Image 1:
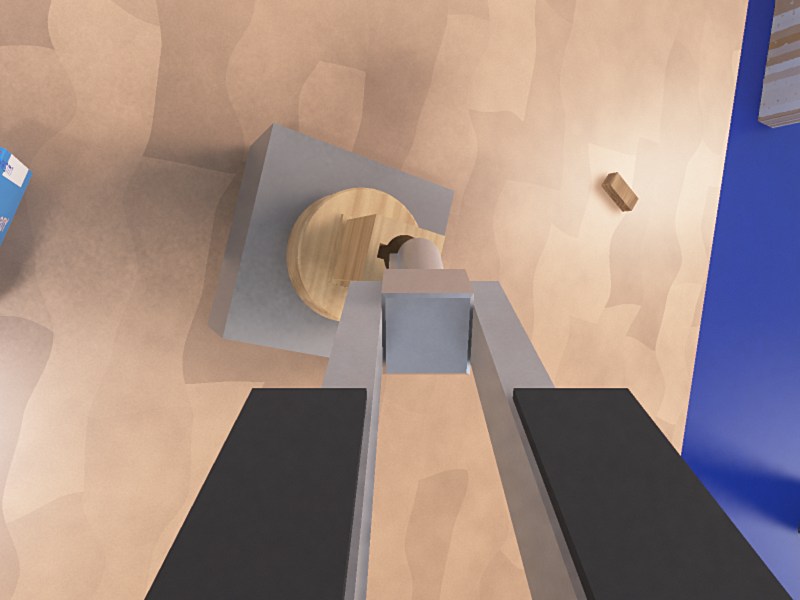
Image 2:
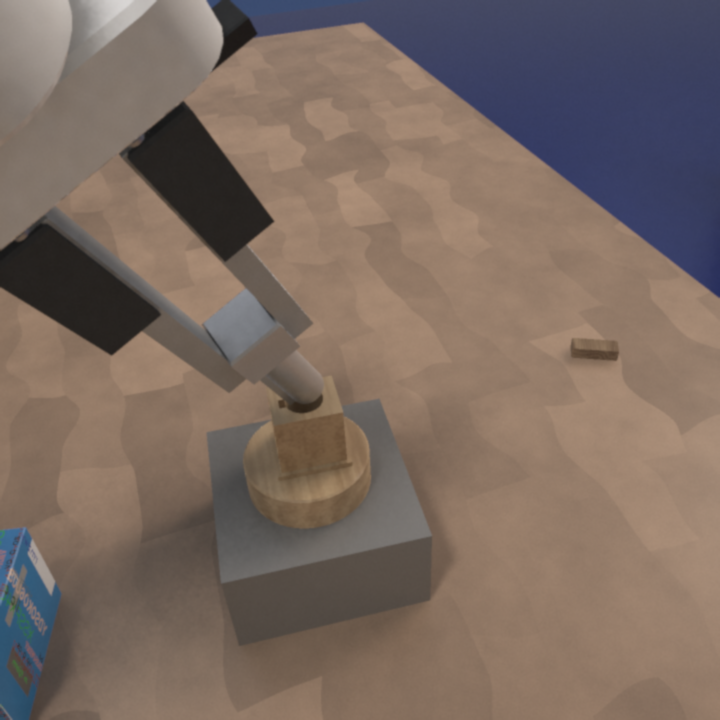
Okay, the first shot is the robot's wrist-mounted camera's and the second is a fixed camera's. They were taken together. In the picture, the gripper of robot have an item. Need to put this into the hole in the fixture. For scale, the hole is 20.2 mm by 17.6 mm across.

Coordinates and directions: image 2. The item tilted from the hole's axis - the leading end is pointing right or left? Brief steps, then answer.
Leading end at (306, 386)
50 mm back along its center line: (260, 343)
If it were straight, that would be at (294, 292)
The difference has a component of 40.2 px left
At about 2.58 px/mm, that's 40.2 / 2.58 = 15.6 mm
Its rear end leans asin(15.6 / 50) = 18° that way, so its leading end points right
Final answer: Right
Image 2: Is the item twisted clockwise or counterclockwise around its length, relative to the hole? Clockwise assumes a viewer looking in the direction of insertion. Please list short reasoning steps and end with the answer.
Across its leading end, its midline runs from (290, 400) to (322, 372)
Matched to the hole, that would run from (287, 394) to (325, 378)
So it's rolled about 18° counterclockwise
Final answer: Counterclockwise
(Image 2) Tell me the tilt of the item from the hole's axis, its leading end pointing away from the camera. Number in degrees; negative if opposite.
26
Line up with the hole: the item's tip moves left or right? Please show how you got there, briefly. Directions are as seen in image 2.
Leading end at (306, 386), hole at (303, 399)
Gap along the axis ≈ 7.4 mm
Pushed straight in, it lands at (308, 398)
Its miss has a component of 4.6 px right
Scale that way ≈ 2.24 px/mm
Offset = 4.6 / 2.24 = 2.1 mm
Final answer: Left
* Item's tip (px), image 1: (418, 258)
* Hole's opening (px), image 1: (404, 257)
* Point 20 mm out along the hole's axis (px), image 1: (430, 257)
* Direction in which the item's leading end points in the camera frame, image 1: [0.00, -0.36, 0.93]
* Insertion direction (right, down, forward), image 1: [-0.45, -0.07, 0.89]
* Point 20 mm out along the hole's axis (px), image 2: (299, 365)
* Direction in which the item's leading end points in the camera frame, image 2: [0.29, 0.37, 0.88]
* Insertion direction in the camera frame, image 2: [0.05, 0.78, 0.63]
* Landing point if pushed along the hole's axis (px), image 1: (409, 259)
